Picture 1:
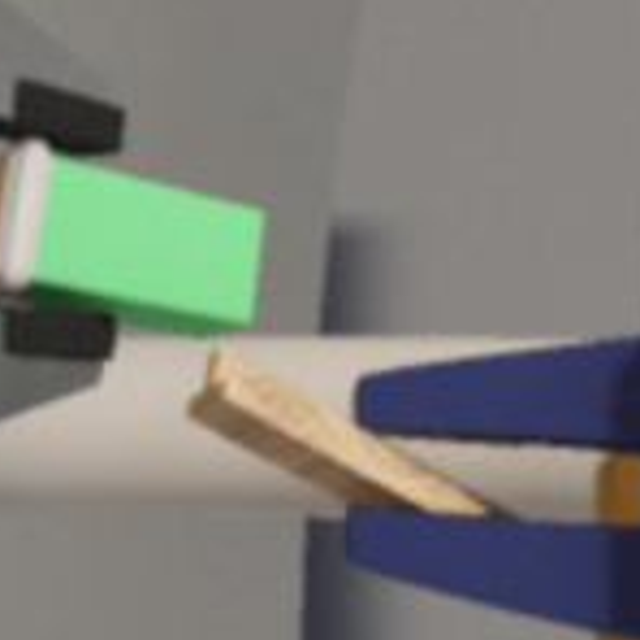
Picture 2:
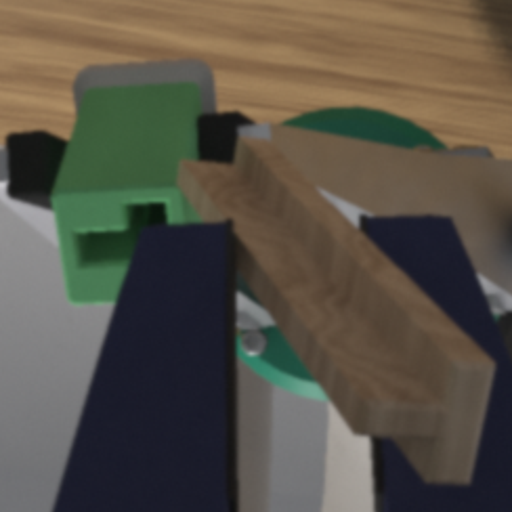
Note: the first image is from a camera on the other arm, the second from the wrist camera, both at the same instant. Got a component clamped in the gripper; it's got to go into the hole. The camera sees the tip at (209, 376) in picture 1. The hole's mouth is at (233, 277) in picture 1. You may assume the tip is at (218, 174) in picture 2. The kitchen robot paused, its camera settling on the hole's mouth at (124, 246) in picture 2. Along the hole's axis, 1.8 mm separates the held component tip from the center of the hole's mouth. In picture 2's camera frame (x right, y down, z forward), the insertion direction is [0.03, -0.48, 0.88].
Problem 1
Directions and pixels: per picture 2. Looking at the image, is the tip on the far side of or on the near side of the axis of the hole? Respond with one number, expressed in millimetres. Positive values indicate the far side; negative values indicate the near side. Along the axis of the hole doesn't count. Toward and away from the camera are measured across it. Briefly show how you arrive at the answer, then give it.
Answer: Picture 2: tip at (218, 174), hole at (124, 246)
Picture 1: tip at (209, 376), hole at (233, 277)
Let g be the gap along the axis, d the offset away from picture 2's camera, and s the offset to the right in picture 2
s ≈ 8.1 mm
In picture 2 it looks -8.8 mm out along the axis: 0.48 g + 0.88 d - 0.05 s = -8.8
In picture 1 it looks -0.5 mm out along the axis: 0.92 g + 0.35 d + 0.19 s = -0.5
Solving: g = 1.8 mm, d = -10.5 mm
=> -10.5

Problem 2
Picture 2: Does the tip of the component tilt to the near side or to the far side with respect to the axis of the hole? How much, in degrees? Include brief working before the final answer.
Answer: Tip at (218, 174)
50 mm back along its center line: (372, 362)
If it were straight, that would be at (186, 484)
The difference has a component of 129.6 px to the near side
At about 12.16 px/mm, that's 129.6 / 12.16 = 10.7 mm
Its tail end leans asin(10.7 / 50) = 12° that way, so its tip points to the far side
=> 12° to the far side

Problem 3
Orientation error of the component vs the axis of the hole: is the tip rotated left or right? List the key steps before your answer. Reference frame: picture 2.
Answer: Tip at (218, 174)
50 mm back along its center line: (372, 362)
If it were straight, that would be at (186, 484)
The difference has a component of 160.7 px right
At about 14.55 px/mm, that's 160.7 / 14.55 = 11.0 mm
Its tail end leans asin(11.0 / 50) = 13° that way, so its tip points left
=> left

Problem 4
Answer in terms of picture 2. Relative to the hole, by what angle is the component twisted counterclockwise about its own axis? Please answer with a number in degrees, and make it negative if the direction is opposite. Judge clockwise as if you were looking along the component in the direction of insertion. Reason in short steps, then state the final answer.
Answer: Across its tip, its midline runs from (212, 215) to (225, 133)
Matched to the hole, that would run from (223, 214) to (214, 133)
So it's rolled about 15° clockwise
=> -15

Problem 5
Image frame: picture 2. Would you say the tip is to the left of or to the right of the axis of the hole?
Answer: right

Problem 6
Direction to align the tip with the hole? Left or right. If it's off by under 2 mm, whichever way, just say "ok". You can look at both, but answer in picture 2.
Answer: left
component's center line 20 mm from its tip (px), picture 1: (324, 442)
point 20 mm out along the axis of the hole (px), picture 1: (372, 309)
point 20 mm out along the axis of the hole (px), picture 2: (102, 351)
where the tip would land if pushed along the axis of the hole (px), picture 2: (219, 166)
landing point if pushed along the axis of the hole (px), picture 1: (196, 374)
